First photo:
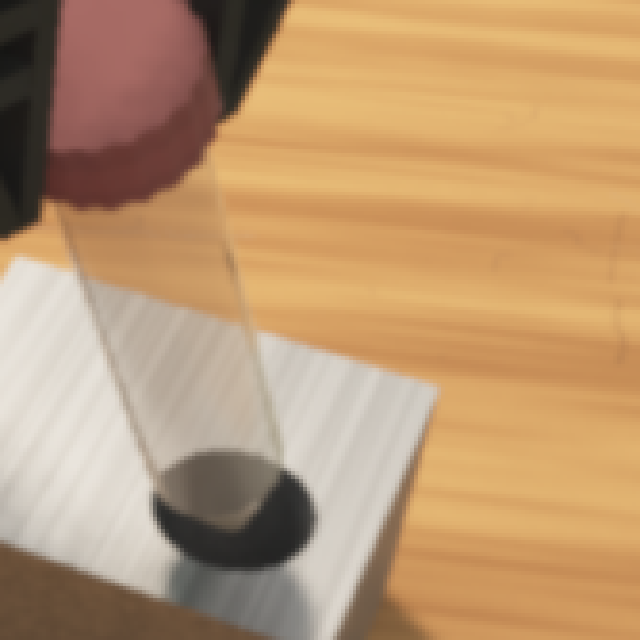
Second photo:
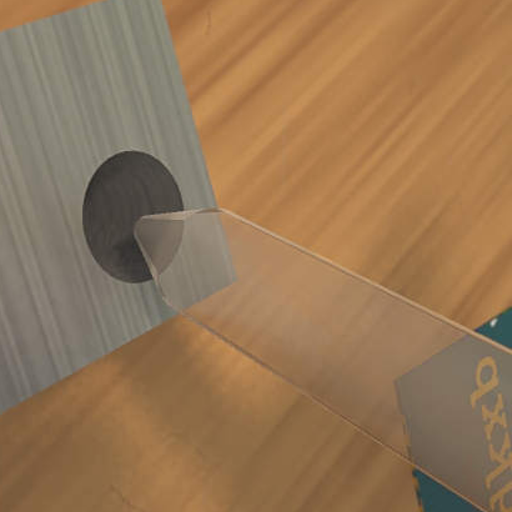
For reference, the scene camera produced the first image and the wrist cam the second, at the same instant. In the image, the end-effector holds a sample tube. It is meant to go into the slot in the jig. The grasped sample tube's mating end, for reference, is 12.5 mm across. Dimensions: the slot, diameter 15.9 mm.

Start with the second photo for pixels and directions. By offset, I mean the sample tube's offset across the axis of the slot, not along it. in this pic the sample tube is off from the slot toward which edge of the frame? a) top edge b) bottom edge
b
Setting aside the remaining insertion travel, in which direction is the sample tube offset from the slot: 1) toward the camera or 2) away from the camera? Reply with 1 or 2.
2
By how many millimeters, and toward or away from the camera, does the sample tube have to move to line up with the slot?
1 mm toward the camera.
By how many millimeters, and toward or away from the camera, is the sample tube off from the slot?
1 mm away from the camera.
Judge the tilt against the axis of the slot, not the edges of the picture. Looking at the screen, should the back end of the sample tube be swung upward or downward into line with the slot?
upward
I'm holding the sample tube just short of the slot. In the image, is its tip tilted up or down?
Up
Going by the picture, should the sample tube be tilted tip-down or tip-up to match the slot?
tip-down
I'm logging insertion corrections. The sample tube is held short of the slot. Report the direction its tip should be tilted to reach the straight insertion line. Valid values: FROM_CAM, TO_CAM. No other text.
TO_CAM
